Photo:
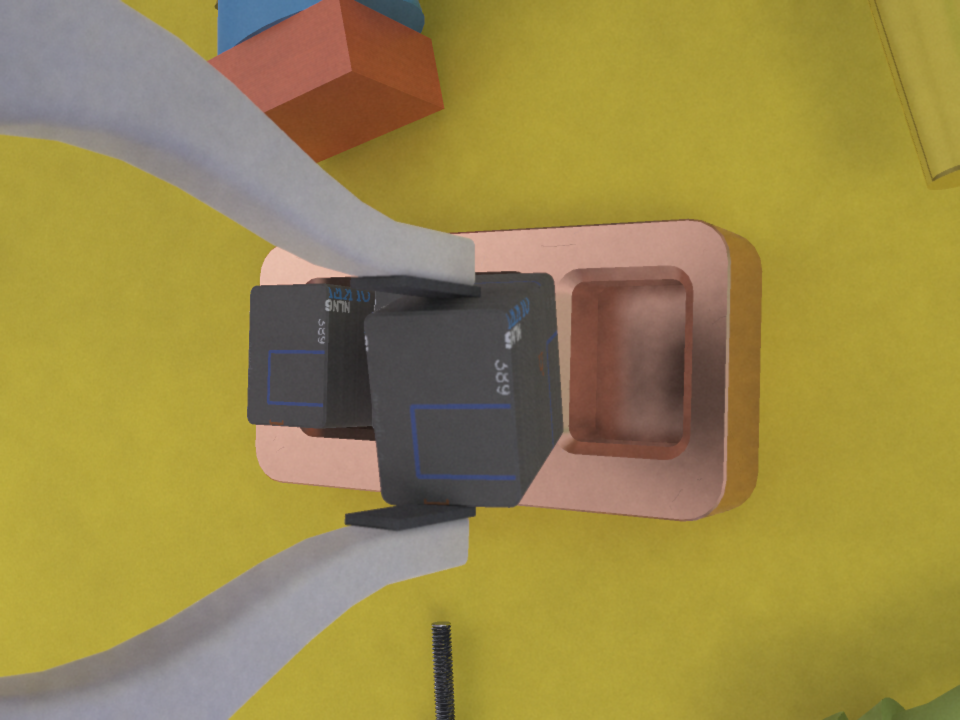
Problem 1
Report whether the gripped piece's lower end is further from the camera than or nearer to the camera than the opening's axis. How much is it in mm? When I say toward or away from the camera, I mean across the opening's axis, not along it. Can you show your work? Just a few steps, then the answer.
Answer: Leading end at (498, 357), opening at (620, 361)
Gap along the axis ≈ 22.5 mm
Pushed straight in, it lands at (566, 360)
Its miss has a component of 54.1 px further from the camera
Scale that way ≈ 5.47 px/mm
Offset = 54.1 / 5.47 = 9.9 mm
So: Further, 9.9 mm
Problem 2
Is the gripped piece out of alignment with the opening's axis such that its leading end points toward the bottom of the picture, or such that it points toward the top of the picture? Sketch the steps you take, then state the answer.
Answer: Leading end at (498, 357)
20 mm back along its center line: (462, 391)
If it were straight, that would be at (423, 353)
The difference has a component of 35.6 px toward the bottom of the picture
At about 7.48 px/mm, that's 35.6 / 7.48 = 4.8 mm
Its back end leans asin(4.8 / 20) = 14° that way, so its leading end points toward the top of the picture
So: Up
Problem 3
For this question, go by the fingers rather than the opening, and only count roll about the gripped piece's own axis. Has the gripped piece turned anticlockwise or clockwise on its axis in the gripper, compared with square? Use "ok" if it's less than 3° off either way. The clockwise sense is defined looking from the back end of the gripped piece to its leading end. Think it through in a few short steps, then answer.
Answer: Across its leading end, its midline runs from (492, 276) to (504, 435)
Square in the fingers, that would run from (495, 276) to (501, 435)
So it's rolled about 2° anticlockwise
So: ok
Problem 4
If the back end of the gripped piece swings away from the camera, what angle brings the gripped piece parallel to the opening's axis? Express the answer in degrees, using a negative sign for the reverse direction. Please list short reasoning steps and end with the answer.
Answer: Leading end at (498, 357)
20 mm back along its center line: (462, 391)
If it were straight, that would be at (423, 353)
The difference has a component of 35.3 px nearer to the camera
At about 6.24 px/mm, that's 35.3 / 6.24 = 5.7 mm
Its back end leans asin(5.7 / 20) = 17° that way, so its leading end points further from the camera
So: 17
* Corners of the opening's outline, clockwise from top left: (566, 280), (681, 277), (678, 448), (563, 441)
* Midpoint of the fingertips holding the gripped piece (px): (453, 400)
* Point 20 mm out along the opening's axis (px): (565, 358)
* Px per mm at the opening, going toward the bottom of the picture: 6.1
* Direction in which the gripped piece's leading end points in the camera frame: [0.26, -0.23, 0.94]
